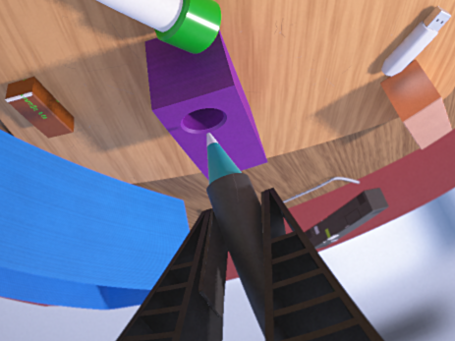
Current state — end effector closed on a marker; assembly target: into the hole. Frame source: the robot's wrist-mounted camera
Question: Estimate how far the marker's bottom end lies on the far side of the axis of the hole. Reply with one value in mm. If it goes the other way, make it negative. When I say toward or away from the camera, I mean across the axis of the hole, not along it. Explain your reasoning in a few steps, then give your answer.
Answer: Leading end at x=208, y=134, hole at x=203, y=121
Gap along the axis ≈ 6.3 mm
Pushed straight in, it lands at x=205, y=120
Its miss has a component of 1.1 px closer to the camera
Scale that way ≈ 1.37 px/mm
Offset = 1.1 / 1.37 = 0.8 mm
=> -0.8
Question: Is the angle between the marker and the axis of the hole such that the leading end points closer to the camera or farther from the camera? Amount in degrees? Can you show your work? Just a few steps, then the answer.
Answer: Leading end at x=208, y=134
50 mm back along its center line: x=257, y=257
If it were straight, that would be at x=240, y=263
The difference has a component of 1.8 px closer to the camera
At about 0.56 px/mm, that's 1.8 / 0.56 = 3.2 mm
Its back end leans asin(3.2 / 50) = 4° that way, so its leading end points farther from the camera
=> Farther, 4°
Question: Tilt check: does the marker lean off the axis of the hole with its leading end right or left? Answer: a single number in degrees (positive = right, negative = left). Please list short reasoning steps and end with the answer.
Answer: Leading end at x=208, y=134
50 mm back along its center line: x=257, y=257
If it were straight, that would be at x=240, y=263
The difference has a component of 17.7 px right
At about 3.33 px/mm, that's 17.7 / 3.33 = 5.3 mm
Its back end leans asin(5.3 / 50) = 6° that way, so its leading end points left
=> -6
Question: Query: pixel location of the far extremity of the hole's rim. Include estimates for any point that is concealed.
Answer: x=206, y=131
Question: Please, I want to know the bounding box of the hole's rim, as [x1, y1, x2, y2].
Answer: [183, 109, 224, 132]
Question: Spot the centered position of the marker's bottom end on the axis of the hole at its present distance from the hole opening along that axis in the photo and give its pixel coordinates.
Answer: x=207, y=135
